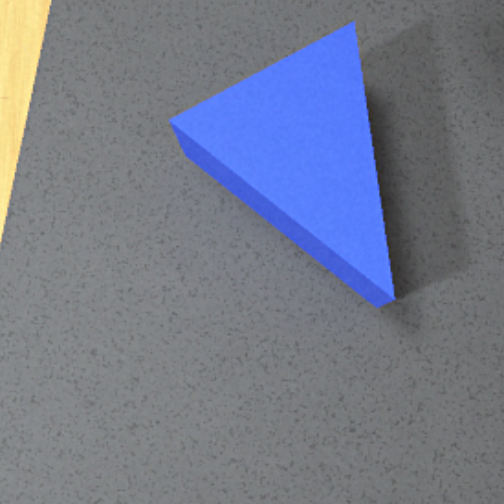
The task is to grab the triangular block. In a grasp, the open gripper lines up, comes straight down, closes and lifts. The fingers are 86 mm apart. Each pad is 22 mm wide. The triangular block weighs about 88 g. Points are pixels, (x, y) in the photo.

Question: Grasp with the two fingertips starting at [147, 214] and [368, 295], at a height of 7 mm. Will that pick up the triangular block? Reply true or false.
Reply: false
